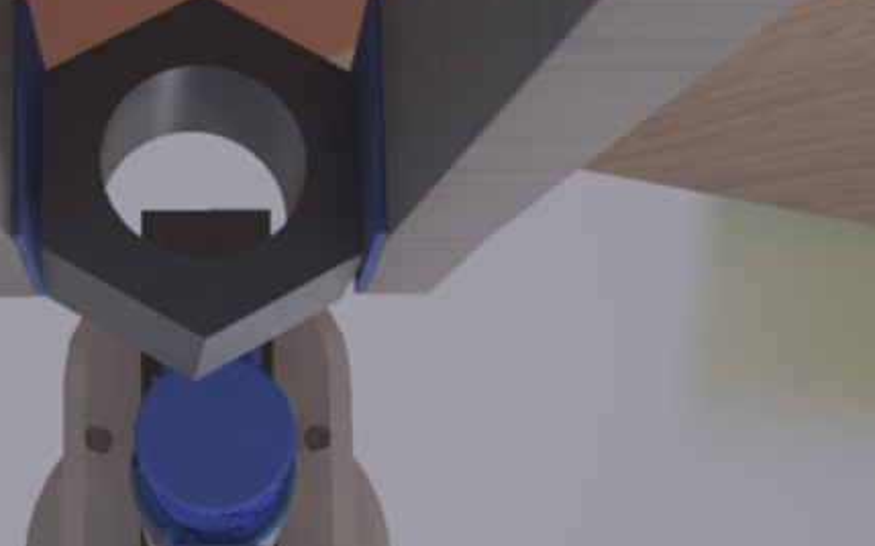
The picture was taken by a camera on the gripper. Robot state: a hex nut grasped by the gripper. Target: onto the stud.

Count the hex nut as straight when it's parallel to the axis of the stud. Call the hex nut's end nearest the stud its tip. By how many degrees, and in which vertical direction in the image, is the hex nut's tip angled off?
3° down
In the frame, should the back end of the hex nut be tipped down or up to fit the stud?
down
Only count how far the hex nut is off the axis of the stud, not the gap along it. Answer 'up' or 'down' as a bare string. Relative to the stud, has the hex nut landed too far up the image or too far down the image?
up
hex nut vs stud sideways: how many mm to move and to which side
2.0 mm, right
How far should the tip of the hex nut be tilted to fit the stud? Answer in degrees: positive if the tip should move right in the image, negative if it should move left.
+4°
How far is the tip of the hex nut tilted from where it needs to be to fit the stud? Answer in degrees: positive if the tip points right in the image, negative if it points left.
-4°
